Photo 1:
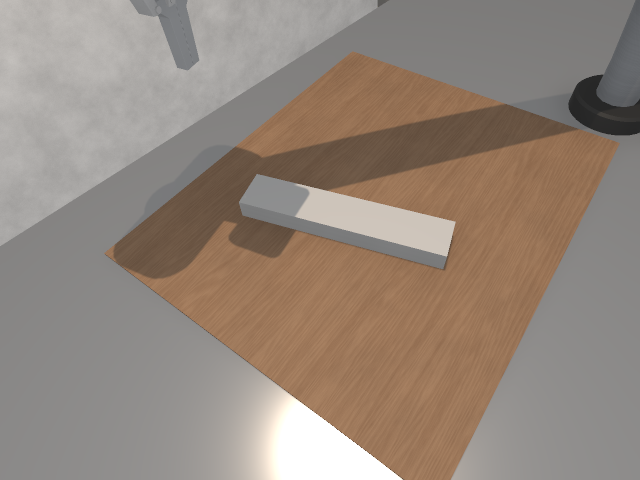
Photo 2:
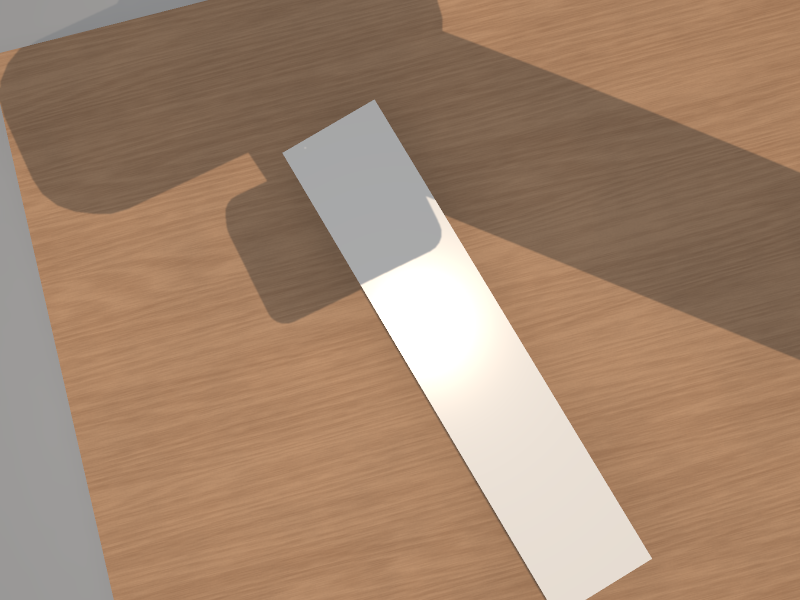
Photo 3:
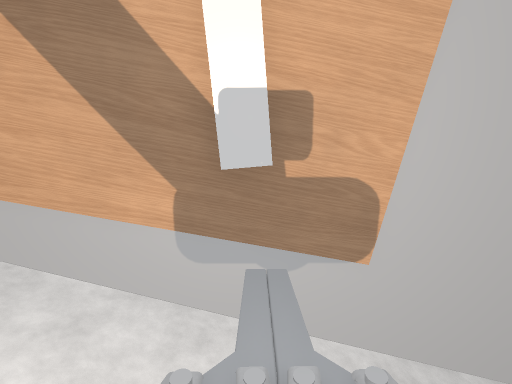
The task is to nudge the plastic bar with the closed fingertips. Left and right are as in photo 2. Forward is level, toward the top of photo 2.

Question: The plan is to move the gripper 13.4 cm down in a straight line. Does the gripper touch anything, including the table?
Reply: No.
